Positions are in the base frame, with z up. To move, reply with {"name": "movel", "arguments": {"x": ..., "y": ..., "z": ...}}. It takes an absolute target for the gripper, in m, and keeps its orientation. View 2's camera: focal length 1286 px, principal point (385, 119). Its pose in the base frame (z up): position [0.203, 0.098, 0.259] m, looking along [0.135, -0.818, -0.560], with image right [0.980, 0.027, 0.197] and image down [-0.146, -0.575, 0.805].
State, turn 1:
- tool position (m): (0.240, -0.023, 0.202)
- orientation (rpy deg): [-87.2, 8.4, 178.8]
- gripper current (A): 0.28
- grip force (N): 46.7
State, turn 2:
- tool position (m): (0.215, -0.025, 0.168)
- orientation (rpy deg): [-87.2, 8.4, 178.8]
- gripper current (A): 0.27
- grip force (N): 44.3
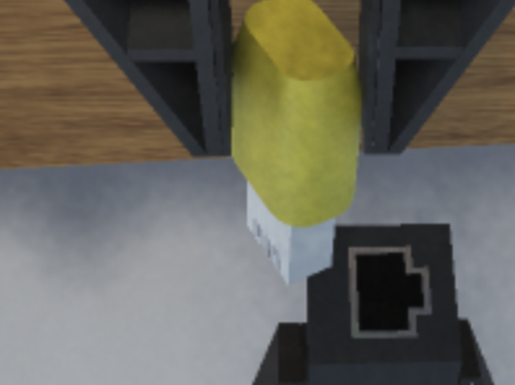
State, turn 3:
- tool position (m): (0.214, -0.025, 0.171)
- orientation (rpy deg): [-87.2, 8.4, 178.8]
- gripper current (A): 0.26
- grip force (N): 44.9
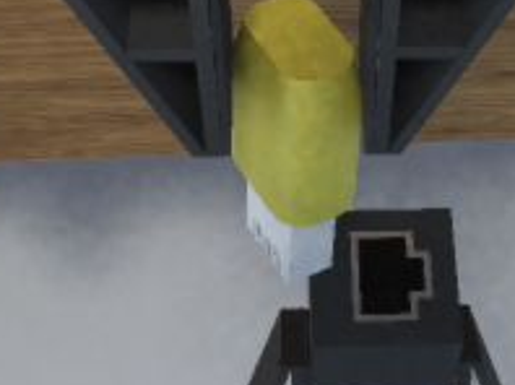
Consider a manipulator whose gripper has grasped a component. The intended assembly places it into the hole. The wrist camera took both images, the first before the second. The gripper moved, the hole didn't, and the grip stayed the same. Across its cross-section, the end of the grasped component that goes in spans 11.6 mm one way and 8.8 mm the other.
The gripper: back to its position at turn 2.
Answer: {"name": "movel", "arguments": {"x": 0.215, "y": -0.025, "z": 0.168}}
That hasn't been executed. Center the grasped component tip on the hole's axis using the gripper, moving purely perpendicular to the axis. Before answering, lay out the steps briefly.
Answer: Now at (0.214, -0.025, 0.171)
Move by (0.012, 0.000, 0.005)
x: 0.214 + 0.012 = 0.226
y: -0.025 + 0.000 = -0.025
z: 0.171 + 0.005 = 0.176
Answer: {"name": "movel", "arguments": {"x": 0.226, "y": -0.025, "z": 0.176}}
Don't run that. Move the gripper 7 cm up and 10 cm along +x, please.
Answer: {"name": "movel", "arguments": {"x": 0.314, "y": -0.025, "z": 0.241}}
